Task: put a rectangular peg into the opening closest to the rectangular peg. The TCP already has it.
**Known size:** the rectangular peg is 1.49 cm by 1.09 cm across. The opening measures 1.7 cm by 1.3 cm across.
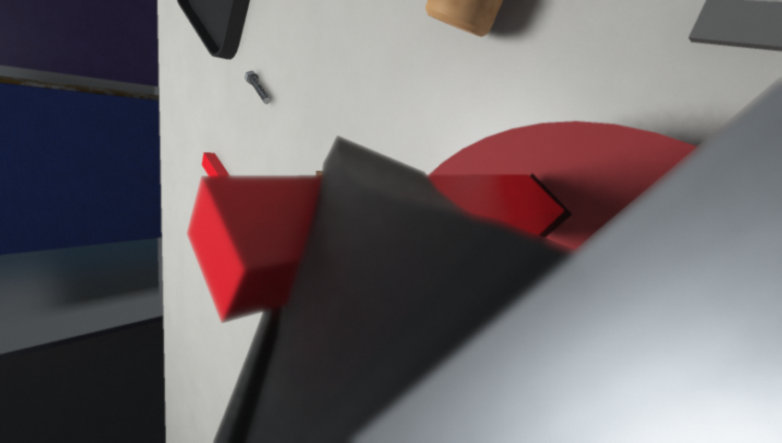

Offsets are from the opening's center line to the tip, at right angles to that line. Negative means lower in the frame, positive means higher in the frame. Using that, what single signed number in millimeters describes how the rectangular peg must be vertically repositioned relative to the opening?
-0.9 mm

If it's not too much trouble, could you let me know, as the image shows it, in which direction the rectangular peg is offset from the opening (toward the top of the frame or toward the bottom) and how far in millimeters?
Toward the top of the frame, 0.9 mm

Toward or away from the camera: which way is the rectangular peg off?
Toward the camera

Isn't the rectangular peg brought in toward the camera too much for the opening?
Yes
